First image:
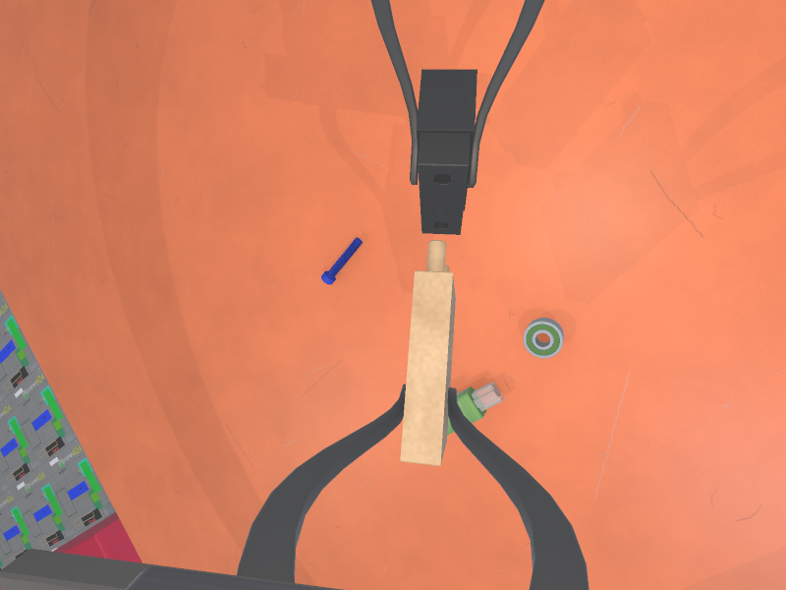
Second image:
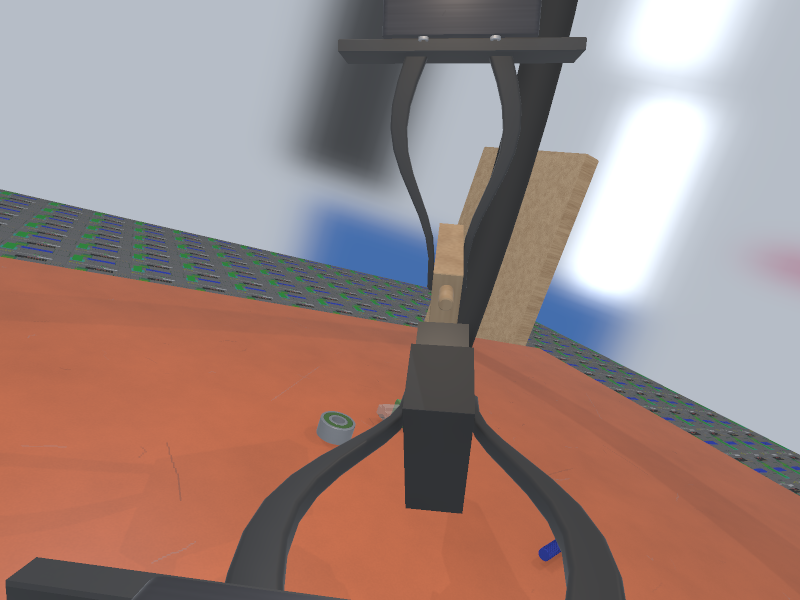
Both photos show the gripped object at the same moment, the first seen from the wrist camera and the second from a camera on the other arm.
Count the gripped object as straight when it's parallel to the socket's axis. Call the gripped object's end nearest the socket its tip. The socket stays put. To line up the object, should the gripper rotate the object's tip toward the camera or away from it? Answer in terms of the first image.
Rotate the tip 9° away from the camera.
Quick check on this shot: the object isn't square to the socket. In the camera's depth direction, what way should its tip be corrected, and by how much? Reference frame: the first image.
Away from the camera, 9°
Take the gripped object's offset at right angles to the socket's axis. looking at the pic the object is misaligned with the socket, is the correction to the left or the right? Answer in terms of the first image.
to the left
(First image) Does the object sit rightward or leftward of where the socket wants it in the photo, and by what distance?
Rightward, 1 mm
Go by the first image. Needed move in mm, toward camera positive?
2 mm
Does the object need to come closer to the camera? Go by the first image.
Yes.
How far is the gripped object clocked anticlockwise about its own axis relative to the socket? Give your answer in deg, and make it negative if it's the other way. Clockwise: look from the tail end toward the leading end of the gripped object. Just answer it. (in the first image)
3
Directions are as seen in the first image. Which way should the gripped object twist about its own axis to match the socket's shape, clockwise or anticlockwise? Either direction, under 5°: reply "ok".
ok
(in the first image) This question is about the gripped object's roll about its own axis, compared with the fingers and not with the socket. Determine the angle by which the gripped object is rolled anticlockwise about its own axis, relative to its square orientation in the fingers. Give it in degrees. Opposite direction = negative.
3
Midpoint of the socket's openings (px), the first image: [441, 204]
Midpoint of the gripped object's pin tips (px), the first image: [440, 255]
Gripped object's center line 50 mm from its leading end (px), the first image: [431, 376]
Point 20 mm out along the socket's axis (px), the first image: [439, 247]
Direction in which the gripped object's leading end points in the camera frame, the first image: [0.08, -0.98, 0.15]
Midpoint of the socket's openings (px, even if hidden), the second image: [440, 374]
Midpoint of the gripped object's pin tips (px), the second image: [441, 341]
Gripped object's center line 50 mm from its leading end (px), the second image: [445, 289]
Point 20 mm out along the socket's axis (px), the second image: [442, 340]
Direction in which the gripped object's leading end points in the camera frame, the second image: [-0.12, 0.49, -0.86]
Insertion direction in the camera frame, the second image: [-0.11, 0.62, -0.77]
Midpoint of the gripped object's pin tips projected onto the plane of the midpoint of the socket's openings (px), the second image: [439, 378]
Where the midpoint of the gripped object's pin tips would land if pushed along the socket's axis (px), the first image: [443, 207]
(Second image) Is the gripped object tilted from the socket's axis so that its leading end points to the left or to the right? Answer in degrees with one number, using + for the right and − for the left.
0
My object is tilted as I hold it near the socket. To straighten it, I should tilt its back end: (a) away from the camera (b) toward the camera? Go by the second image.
b
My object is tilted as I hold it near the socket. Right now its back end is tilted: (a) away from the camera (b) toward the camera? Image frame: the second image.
a
